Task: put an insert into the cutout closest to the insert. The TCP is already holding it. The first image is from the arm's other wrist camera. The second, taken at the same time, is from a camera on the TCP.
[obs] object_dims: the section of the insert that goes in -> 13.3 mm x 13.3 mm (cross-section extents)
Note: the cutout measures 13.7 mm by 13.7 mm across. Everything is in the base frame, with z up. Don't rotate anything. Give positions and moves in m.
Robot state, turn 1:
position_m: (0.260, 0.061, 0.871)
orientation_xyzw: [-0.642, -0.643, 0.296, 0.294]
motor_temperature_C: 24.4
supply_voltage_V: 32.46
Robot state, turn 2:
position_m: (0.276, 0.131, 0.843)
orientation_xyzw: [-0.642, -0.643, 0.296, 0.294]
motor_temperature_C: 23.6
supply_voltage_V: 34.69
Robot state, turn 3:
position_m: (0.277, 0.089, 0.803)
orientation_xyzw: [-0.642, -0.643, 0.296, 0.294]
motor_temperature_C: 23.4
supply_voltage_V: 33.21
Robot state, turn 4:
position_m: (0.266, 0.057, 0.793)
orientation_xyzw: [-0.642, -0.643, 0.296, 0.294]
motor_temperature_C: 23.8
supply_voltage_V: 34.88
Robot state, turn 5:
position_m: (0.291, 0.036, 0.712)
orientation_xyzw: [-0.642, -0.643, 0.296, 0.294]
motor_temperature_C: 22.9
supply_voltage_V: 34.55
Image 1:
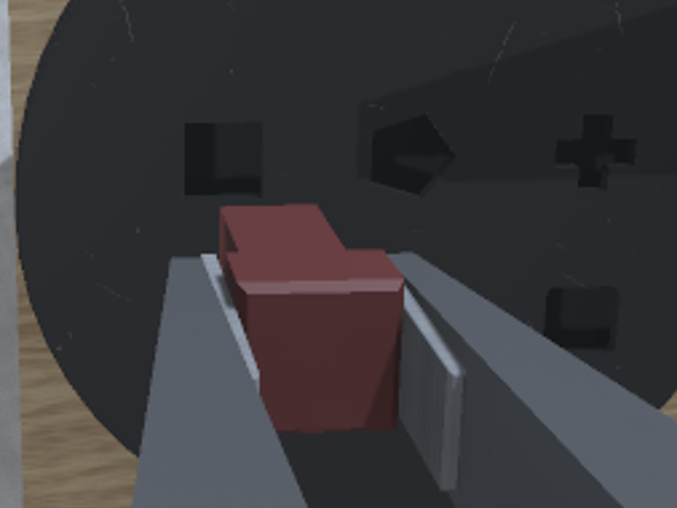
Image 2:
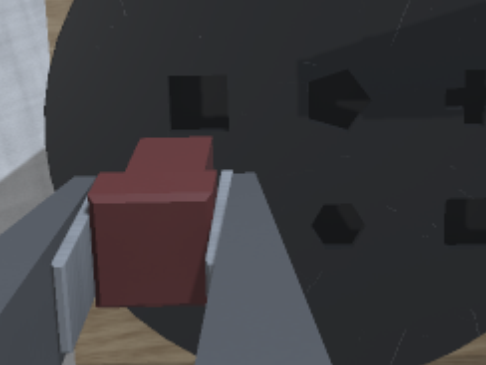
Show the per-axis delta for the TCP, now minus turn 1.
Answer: (0.031, -0.025, -0.159)
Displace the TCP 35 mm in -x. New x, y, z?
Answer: (0.256, 0.036, 0.712)
